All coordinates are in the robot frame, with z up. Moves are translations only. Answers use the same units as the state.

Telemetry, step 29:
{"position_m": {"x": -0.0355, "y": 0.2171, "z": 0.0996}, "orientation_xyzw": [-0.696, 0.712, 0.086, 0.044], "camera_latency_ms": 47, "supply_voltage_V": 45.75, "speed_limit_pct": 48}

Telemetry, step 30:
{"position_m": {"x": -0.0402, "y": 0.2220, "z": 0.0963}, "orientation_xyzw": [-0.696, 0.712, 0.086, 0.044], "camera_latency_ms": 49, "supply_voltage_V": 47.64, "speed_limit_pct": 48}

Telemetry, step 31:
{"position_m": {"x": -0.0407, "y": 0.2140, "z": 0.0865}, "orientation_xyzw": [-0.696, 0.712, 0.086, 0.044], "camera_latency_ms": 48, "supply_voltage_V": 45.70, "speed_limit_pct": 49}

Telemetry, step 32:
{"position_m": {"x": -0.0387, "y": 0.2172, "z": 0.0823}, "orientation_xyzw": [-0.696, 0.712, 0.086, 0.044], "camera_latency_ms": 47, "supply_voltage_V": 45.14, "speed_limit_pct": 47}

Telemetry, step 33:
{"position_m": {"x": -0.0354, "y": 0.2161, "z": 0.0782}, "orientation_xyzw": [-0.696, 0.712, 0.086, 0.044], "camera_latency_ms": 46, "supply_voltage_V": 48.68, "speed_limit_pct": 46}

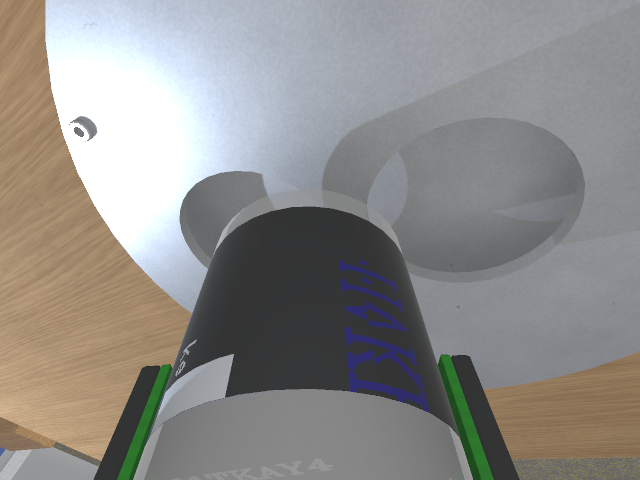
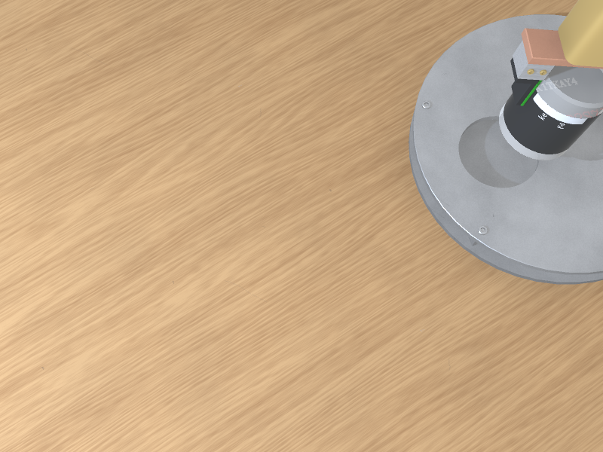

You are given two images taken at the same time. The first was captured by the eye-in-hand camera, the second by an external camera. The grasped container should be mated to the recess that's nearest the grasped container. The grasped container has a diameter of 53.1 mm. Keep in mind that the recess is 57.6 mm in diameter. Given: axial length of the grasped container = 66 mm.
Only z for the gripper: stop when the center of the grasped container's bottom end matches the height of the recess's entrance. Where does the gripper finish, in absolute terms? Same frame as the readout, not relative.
{"x": -0.0354, "y": 0.2161, "z": 0.0621}

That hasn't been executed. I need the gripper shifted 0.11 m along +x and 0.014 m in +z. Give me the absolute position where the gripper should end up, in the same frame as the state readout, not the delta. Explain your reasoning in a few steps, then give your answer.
Now at {"x": -0.0354, "y": 0.2161, "z": 0.0782}
Move by {"x": 0.1100, "y": 0.0000, "z": 0.0140}
x: -0.0354 + 0.1100 = 0.0746
y: 0.2161 + 0.0000 = 0.2161
z: 0.0782 + 0.0140 = 0.0922
So: {"x": 0.0746, "y": 0.2161, "z": 0.0922}

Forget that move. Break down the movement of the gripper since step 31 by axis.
{"x": 0.0053, "y": 0.0021, "z": -0.0083}
